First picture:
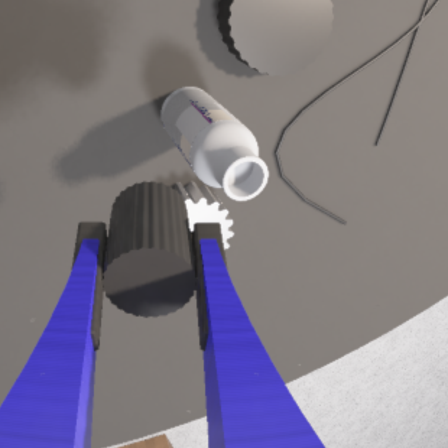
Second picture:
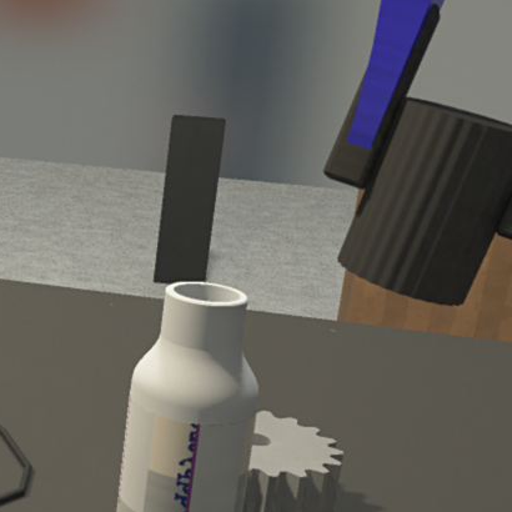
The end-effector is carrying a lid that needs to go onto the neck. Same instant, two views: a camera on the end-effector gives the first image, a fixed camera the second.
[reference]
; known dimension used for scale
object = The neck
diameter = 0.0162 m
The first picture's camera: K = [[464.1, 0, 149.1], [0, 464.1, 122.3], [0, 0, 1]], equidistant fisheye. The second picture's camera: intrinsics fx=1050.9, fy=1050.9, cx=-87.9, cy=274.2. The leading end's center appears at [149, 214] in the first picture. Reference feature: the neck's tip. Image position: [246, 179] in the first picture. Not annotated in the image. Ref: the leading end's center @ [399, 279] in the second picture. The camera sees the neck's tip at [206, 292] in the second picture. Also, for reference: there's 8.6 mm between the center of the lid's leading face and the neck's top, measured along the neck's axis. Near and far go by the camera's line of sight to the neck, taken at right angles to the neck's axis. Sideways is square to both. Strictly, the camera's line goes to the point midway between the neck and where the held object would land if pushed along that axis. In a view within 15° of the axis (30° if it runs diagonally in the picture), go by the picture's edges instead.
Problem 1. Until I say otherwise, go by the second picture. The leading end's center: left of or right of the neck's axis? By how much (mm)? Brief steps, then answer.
Leading end at [399, 279], neck at [206, 292]
Gap along the axis ≈ 8.6 mm
Pushed straight on, it lands at [391, 323]
Its miss has a component of 187.1 px right
Scale that way ≈ 5.43 px/mm
Offset = 187.1 / 5.43 = 34.5 mm
Answer: right, 34.5 mm
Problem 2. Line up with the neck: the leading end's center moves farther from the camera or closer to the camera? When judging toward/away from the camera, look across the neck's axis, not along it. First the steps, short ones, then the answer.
The second picture: leading end at [399, 279], neck at [206, 292]
The first picture: leading end at [149, 214], neck at [246, 179]
Let g be the gap along the axis, d the offset away from the second picture's camera, and s the offset to the right in the second picture
s ≈ 34.5 mm
In the second picture it looks 6.9 mm out along the axis: 0.97 g + 0.26 d - 0.02 s = 6.9
In the first picture it looks -10.9 mm out along the axis: 0.58 g + 0.71 d - 0.4 s = -10.9
Solving: g = 8.6 mm, d = -3.0 mm
Answer: farther
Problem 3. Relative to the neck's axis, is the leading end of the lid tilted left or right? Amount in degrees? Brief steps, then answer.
Leading end at [399, 279]
30 mm back along its center line: [465, 125]
If it were straight, that would be at [428, 118]
The difference has a component of 37.9 px right
At about 6.2 px/mm, that's 37.9 / 6.2 = 6.1 mm
Its tail end leans asin(6.1 / 30) = 12° that way, so its leading end points left
Answer: left, 12°
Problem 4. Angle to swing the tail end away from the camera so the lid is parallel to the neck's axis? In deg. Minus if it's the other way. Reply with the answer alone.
0
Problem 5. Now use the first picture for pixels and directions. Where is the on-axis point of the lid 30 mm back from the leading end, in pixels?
[149, 280]
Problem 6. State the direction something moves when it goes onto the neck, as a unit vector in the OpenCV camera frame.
[-0.20, -0.33, 0.92]
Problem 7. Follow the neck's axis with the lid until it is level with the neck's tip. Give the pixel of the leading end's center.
[144, 200]
